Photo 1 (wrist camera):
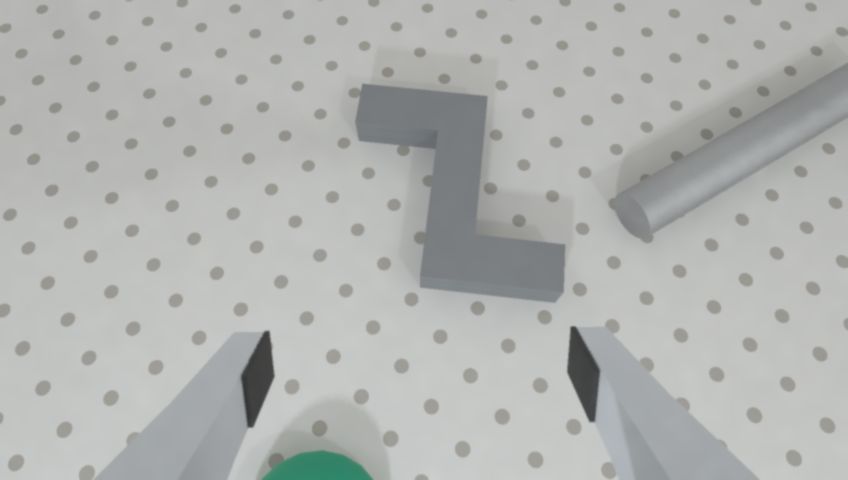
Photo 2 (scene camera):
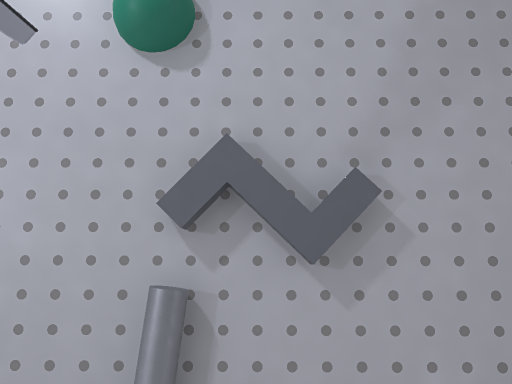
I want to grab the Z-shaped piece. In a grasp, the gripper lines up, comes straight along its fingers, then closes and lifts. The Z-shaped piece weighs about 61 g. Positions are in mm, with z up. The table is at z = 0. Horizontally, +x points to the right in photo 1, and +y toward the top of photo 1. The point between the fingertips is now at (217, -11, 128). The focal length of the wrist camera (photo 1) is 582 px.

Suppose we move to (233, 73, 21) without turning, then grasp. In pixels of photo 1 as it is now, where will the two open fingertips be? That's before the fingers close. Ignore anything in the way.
(385, 204) and (531, 202)

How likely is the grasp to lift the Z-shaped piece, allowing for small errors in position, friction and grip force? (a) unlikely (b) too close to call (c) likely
b

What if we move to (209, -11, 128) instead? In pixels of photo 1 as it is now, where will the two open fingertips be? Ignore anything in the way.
(236, 353) and (531, 349)

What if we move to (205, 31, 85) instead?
(280, 241) and (487, 238)

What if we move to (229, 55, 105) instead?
(353, 143) and (571, 140)

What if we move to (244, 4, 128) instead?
(395, 285) and (677, 281)

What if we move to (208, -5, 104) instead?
(261, 342) and (509, 339)

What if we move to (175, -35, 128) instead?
(57, 468) and (374, 462)
